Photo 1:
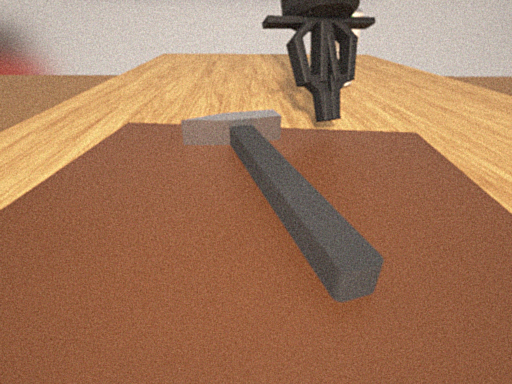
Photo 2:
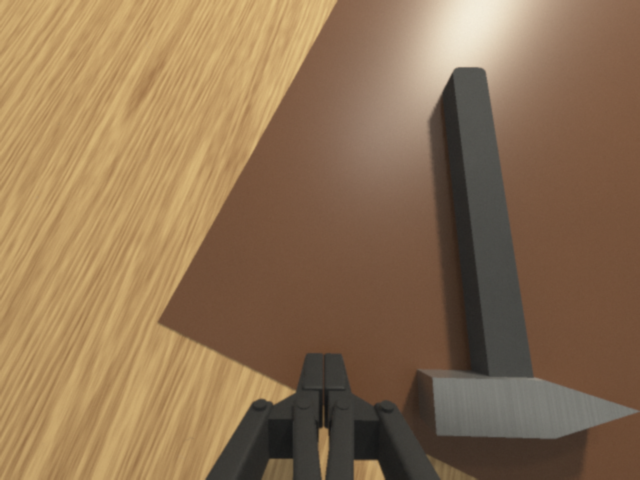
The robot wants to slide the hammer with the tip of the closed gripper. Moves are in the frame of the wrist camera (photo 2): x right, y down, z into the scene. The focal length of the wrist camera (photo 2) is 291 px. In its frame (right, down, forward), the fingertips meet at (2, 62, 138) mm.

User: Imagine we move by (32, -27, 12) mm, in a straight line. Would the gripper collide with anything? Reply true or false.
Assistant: false
